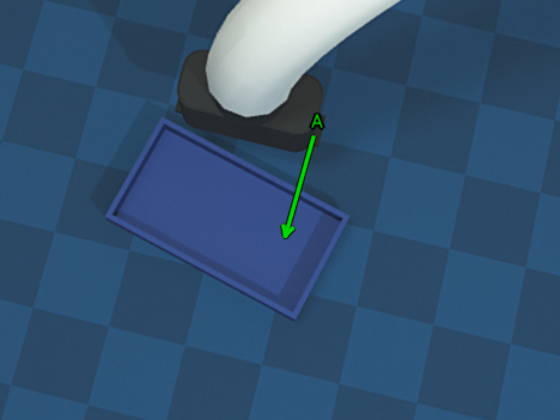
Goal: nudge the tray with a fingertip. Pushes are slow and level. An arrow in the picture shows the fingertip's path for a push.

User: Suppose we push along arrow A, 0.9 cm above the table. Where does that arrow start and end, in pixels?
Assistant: From [313, 137] to [285, 236]

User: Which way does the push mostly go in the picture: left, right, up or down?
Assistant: down

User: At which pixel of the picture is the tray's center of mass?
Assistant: [227, 219]

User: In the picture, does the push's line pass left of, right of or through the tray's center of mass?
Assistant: Right of it

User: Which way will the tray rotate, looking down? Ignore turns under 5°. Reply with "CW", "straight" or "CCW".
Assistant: CW
